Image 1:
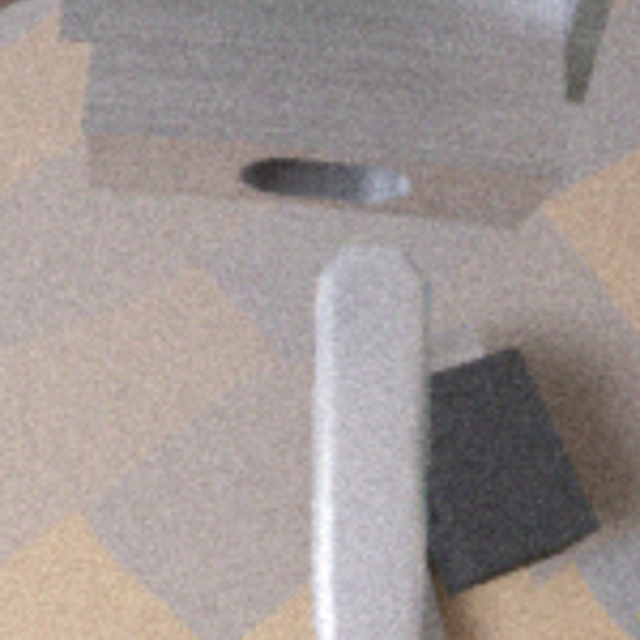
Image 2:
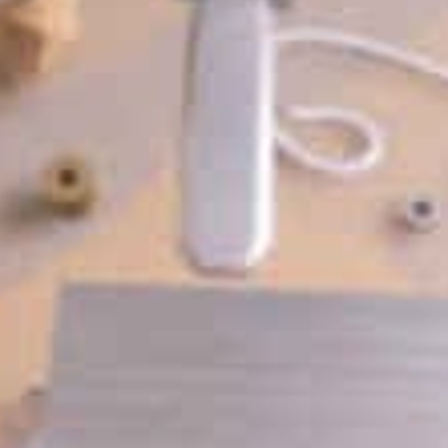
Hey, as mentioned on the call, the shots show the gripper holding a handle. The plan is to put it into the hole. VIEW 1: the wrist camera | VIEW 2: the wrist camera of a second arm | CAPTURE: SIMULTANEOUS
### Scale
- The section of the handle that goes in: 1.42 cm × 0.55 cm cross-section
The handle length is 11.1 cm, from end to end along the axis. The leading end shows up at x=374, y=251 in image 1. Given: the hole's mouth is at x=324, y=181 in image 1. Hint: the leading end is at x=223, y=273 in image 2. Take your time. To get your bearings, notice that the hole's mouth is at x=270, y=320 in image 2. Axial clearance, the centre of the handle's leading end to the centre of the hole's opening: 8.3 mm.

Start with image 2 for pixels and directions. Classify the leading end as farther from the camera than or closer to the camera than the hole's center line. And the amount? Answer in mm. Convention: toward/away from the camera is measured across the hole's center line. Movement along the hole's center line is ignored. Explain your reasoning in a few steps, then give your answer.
Image 2: leading end at x=223, y=273, hole at x=270, y=320
Image 1: leading end at x=374, y=251, hole at x=324, y=181
Let g be the gap along the axis, d the offset away from image 2's camera, and s the offset to the right in image 2
s ≈ -7.0 mm
In image 2 it looks 6.6 mm out along the axis: 0.9 g - 0.44 d - 0.01 s = 6.6
In image 1 it looks 8.7 mm out along the axis: 0.92 g + 0.39 d - 0.04 s = 8.7
Solving: g = 8.3 mm, d = 2.1 mm
So: 2.1 mm farther
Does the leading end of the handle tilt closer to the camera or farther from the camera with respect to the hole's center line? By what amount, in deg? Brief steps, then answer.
Leading end at x=223, y=273
50 mm back along its center line: x=230, y=15
If it were straight, that would be at x=240, y=10
The difference has a component of 4.4 px farther from the camera
At about 3.92 px/mm, that's 4.4 / 3.92 = 1.1 mm
Its rear end leans asin(1.1 / 50) = 1° that way, so its leading end points closer to the camera
So: 1° closer
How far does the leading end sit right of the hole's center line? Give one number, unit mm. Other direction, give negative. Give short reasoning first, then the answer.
Leading end at x=223, y=273, hole at x=270, y=320
Gap along the axis ≈ 8.3 mm
Pushed straight in, it lands at x=220, y=325
Its miss has a component of 50.3 px left
Scale that way ≈ 7.2 px/mm
Offset = 50.3 / 7.2 = 7.0 mm
So: -7.0
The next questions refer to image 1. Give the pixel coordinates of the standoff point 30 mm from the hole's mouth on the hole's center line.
x=312, y=409
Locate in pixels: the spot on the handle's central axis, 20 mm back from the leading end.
x=371, y=404
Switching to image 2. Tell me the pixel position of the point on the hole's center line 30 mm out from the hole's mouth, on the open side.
x=277, y=143
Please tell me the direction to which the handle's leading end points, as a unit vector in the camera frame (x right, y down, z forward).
[0.00, 0.95, -0.32]
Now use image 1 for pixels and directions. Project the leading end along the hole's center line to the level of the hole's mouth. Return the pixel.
x=376, y=192
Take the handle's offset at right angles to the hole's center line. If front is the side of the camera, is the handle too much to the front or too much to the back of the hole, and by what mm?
Too much to the back, 2.9 mm.
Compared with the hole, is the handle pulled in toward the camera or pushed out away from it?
Pushed out
